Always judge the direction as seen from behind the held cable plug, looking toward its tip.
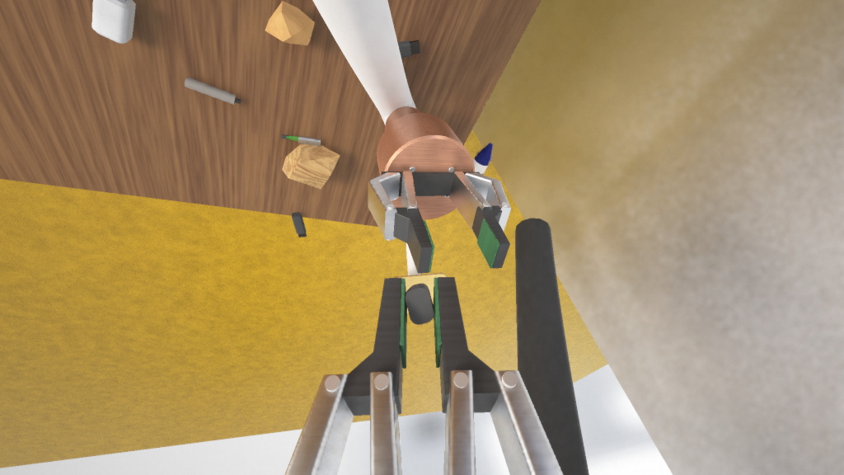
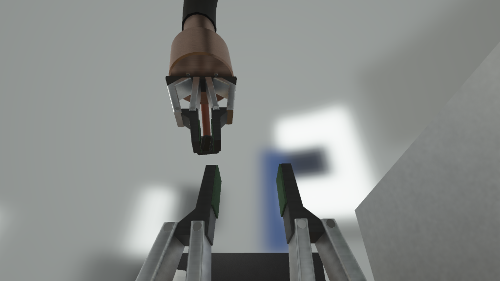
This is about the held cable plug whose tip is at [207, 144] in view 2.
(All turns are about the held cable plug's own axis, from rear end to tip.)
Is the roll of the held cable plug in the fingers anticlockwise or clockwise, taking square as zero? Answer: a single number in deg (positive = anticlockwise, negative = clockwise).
13
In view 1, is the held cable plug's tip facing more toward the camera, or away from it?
away
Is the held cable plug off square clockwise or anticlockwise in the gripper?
anticlockwise
